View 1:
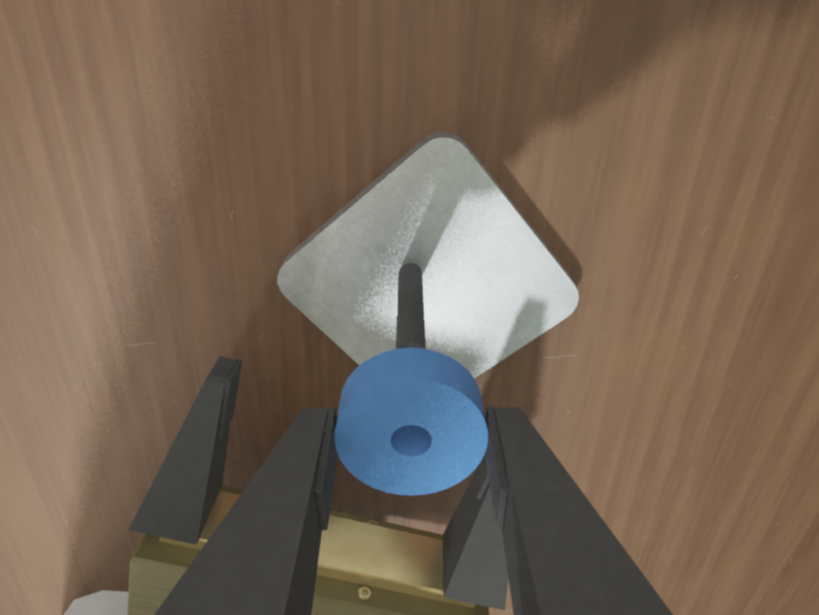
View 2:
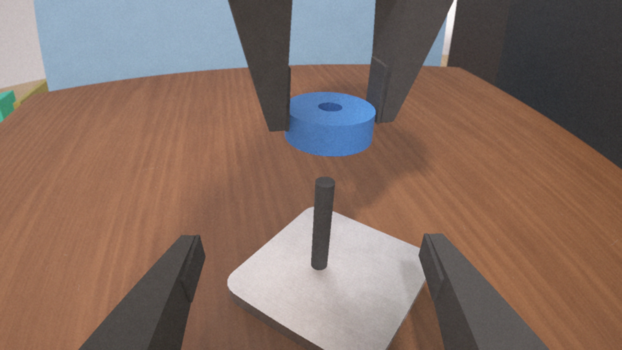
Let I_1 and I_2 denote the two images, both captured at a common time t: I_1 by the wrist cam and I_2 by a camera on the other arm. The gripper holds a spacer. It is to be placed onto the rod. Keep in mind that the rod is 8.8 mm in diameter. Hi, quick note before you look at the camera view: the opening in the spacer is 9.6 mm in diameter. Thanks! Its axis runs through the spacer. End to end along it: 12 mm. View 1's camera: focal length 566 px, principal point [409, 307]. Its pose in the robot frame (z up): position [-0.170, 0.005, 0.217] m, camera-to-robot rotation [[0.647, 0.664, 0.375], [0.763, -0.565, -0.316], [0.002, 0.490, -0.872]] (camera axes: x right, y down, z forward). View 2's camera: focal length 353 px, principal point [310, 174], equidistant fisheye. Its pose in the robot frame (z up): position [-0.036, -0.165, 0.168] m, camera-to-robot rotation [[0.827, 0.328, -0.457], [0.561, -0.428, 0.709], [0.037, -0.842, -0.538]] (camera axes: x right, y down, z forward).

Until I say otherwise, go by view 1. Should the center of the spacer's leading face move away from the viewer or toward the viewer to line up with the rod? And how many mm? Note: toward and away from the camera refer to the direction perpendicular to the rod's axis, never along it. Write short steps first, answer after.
View 1: leading end at [411, 406], rod at [410, 354]
View 2: leading end at [328, 135], rod at [325, 181]
Let g be the gap along the axis, d the offset away from view 1's camera, and s the offset to the right in view 1
s ≈ -0.1 mm
In view 1 it looks 12.9 mm out along the axis: 0.56 g + 0.83 d = 12.9
In view 2 it looks 18.9 mm out along the axis: 0.83 g - 0.52 d + 0.19 s = 18.9
Solving: g = 22.9 mm, d = 0.1 mm
=> Toward, 0.1 mm
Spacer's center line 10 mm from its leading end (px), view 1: [411, 433]
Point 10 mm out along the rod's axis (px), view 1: [411, 375]
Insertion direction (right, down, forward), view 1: [0.00, -0.49, 0.87]
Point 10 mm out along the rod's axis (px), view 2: [326, 162]
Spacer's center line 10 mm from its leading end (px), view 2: [329, 112]
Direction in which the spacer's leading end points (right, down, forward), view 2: [-0.04, 0.84, 0.54]
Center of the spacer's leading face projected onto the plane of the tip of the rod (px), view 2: [325, 182]
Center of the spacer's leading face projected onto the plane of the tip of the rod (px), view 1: [410, 355]
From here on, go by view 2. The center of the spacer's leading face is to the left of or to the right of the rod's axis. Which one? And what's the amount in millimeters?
0.0 mm
